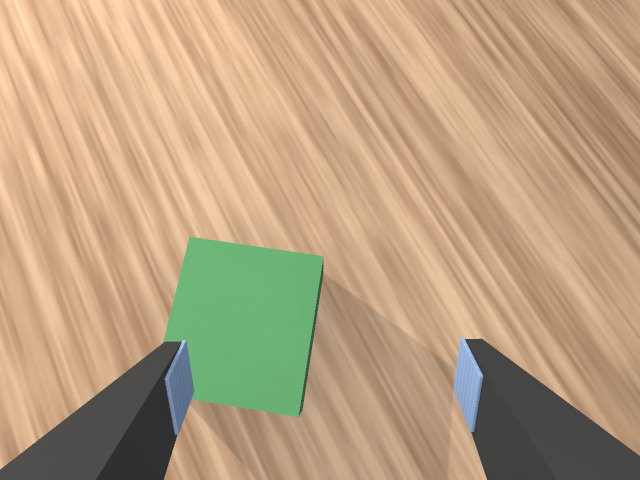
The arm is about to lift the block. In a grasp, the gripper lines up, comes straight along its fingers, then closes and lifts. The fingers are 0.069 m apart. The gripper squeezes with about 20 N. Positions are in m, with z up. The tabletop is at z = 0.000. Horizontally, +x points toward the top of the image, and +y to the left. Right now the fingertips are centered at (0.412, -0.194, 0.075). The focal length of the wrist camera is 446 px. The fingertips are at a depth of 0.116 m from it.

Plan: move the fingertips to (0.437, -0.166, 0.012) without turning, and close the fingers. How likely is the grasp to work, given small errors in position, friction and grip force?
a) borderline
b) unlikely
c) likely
c

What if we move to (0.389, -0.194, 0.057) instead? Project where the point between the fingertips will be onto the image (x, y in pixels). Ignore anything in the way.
(323, 453)

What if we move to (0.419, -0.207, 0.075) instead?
(372, 336)

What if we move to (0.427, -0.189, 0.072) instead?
(302, 310)
